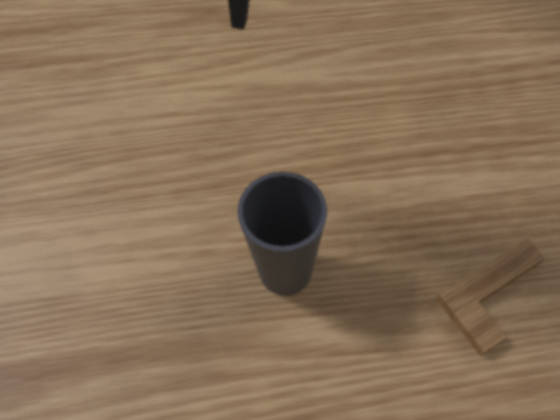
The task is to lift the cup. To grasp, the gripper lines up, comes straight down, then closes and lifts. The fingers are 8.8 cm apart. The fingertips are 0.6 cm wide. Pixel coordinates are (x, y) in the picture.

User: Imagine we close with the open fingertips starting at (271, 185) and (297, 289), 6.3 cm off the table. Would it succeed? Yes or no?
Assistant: Yes
